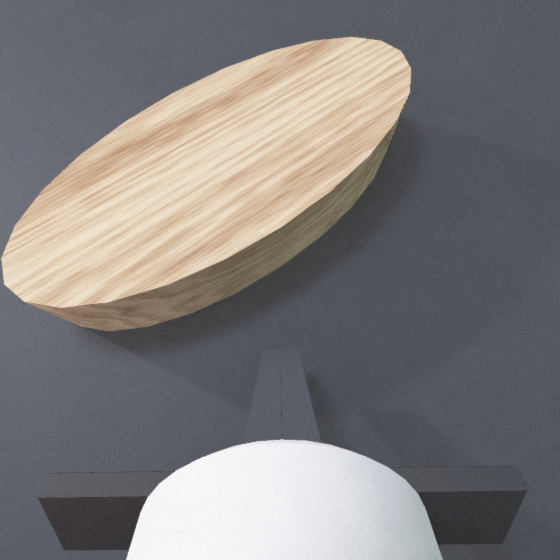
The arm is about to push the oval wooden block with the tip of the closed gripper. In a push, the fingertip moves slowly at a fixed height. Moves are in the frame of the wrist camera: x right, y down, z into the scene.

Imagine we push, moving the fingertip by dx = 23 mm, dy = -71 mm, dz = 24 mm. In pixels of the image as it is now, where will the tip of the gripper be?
(333, 177)

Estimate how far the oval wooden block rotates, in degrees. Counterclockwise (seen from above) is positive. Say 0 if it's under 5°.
11

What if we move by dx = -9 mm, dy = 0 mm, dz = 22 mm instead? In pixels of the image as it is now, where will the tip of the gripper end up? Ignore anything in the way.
(259, 344)

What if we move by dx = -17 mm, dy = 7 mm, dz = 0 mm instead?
(234, 373)

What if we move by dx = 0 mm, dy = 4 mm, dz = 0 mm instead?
(280, 365)

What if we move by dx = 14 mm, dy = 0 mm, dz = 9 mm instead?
(316, 349)

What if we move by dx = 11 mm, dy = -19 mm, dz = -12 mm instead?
(314, 304)
